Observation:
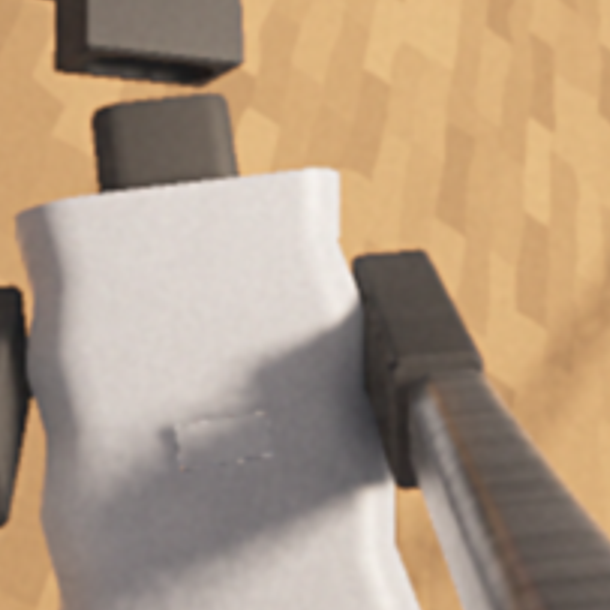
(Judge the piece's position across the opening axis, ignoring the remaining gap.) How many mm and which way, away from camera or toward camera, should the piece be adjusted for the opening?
2.3 mm away from the camera.
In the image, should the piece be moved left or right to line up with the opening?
Left
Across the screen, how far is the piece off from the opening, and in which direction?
0.9 mm to the right
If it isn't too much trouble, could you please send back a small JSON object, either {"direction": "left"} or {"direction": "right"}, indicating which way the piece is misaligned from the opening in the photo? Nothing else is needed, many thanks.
{"direction": "right"}
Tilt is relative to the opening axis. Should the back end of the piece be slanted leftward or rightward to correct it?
It should be slanted leftward.
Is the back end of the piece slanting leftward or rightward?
It slants rightward.
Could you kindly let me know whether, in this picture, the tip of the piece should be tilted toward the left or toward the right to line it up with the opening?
The tip should be tilted toward the right.
